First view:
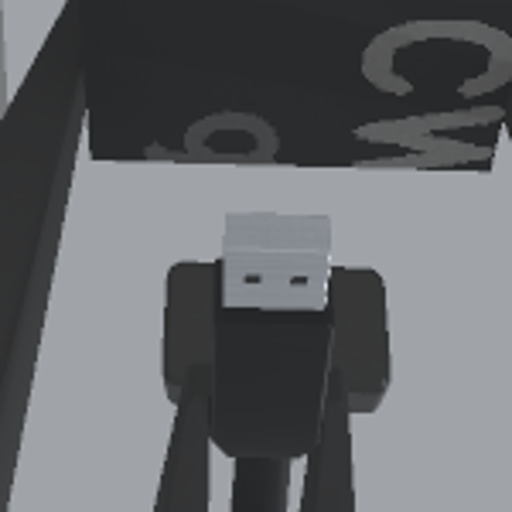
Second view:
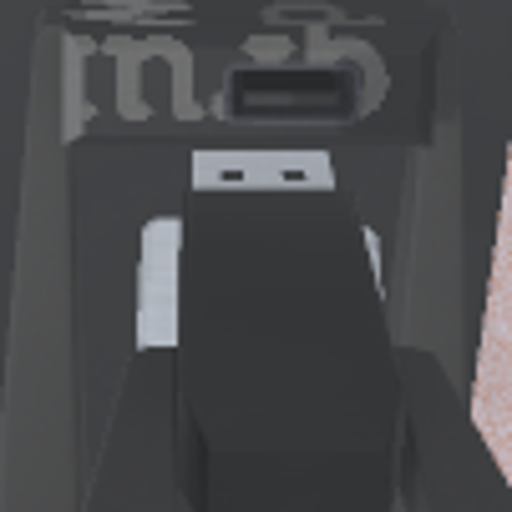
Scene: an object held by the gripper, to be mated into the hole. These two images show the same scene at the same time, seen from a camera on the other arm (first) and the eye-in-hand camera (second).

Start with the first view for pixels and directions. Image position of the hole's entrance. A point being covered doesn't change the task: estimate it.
[244, 118]
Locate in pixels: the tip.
[277, 231]
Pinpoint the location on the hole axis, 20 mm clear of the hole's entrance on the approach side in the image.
[239, 232]
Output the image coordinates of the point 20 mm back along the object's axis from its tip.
[270, 326]
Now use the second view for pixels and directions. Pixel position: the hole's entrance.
[292, 93]
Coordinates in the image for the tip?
[259, 172]
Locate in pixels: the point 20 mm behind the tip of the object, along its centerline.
[271, 280]
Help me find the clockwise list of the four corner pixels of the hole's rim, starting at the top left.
[230, 69], [355, 70], [353, 117], [229, 116]
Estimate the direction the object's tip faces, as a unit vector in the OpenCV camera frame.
[-0.01, -0.24, 0.97]
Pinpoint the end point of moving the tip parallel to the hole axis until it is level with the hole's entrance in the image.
[249, 88]
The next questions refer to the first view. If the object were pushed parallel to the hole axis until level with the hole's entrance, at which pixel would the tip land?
[286, 114]
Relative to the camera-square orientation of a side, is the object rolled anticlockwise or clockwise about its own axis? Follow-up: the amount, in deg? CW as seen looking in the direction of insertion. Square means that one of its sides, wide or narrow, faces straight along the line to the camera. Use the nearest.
6.1° clockwise
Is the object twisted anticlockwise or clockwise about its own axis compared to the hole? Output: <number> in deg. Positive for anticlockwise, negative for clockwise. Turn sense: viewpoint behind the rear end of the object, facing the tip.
0.0
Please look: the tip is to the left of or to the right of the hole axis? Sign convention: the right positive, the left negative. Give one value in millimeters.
4.3
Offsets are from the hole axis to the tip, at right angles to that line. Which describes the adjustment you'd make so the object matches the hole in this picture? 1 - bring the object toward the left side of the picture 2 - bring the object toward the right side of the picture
1
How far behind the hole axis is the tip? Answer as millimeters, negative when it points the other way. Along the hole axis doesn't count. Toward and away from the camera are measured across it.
0.9
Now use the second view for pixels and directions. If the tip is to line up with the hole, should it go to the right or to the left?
right
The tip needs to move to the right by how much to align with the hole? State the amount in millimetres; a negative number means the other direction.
4.2
